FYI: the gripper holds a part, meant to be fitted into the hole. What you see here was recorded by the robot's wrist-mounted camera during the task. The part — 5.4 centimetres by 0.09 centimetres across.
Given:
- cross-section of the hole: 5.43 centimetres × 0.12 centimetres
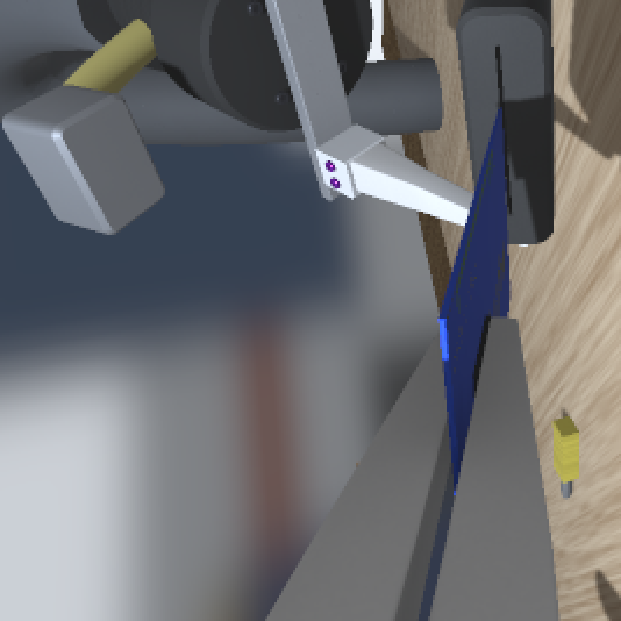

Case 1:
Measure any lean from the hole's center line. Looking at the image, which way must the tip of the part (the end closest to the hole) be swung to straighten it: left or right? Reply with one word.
left
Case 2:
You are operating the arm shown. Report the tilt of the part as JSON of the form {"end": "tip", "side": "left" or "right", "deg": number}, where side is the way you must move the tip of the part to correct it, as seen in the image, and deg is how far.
{"end": "tip", "side": "left", "deg": 2}
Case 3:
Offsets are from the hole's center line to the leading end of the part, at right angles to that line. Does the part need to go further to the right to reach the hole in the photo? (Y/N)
N
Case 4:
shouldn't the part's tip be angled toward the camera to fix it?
yes
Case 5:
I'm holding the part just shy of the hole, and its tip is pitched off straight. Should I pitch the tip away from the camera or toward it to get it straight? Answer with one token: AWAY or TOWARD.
TOWARD
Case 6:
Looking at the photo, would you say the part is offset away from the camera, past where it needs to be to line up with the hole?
Yes
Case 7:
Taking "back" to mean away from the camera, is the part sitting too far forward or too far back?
too far back
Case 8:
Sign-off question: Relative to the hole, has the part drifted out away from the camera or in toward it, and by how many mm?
Out away from the camera, 14 mm
